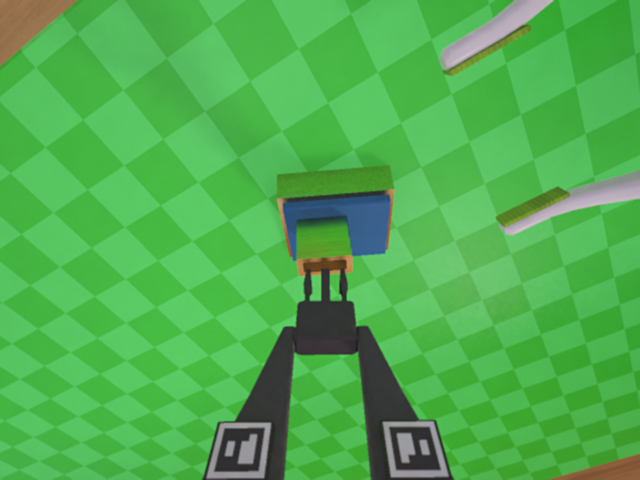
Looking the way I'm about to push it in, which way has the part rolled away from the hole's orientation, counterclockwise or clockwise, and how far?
Clockwise, 3°.

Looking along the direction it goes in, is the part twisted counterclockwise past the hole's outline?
No.

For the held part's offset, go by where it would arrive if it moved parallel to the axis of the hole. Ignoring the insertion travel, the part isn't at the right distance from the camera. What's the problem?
It's too far from the camera.

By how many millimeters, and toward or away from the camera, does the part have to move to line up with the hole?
2 mm toward the camera.

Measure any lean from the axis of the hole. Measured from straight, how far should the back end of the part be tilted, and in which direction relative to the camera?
17°, away from the camera

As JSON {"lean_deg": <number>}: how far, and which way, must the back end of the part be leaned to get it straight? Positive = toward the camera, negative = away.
{"lean_deg": -17}

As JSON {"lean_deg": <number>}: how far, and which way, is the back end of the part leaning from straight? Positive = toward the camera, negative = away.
{"lean_deg": 17}

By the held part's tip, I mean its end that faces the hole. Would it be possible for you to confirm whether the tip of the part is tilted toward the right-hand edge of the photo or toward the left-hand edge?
It is tilted toward the right-hand edge.

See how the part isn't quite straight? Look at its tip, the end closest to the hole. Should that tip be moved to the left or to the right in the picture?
Left
